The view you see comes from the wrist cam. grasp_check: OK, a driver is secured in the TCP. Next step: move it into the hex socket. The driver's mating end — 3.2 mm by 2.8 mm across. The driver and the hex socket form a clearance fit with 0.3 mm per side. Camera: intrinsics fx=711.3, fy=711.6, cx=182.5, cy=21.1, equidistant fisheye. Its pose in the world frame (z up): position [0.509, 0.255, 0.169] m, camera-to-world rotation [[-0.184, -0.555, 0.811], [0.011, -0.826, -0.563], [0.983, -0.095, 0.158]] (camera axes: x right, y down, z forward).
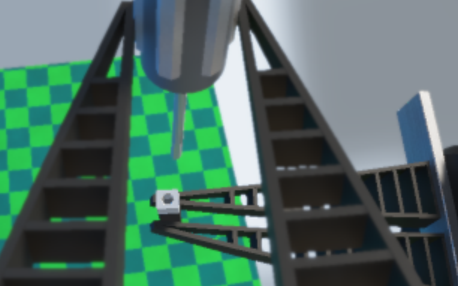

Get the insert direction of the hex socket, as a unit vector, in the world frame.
[0.31, -0.94, 0.12]

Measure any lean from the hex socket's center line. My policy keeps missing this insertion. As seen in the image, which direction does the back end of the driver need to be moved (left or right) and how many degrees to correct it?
Left, 5 degrees

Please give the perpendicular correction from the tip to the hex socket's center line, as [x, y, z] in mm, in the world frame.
[-0.7, -0.8, -4.6]

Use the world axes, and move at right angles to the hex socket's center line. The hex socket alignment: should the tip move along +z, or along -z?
-z

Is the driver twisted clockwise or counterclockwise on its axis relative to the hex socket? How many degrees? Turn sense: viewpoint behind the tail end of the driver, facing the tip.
Hard to tell from this view: somewhere between 11° clockwise and 28° counterclockwise. A closer look or another angle would help.

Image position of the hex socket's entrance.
(167, 199)

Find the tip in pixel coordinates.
(175, 155)

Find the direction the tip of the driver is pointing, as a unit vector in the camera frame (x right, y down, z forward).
[-0.04, 0.60, 0.80]

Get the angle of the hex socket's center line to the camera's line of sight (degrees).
23°

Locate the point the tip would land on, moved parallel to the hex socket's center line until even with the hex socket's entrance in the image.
(180, 194)
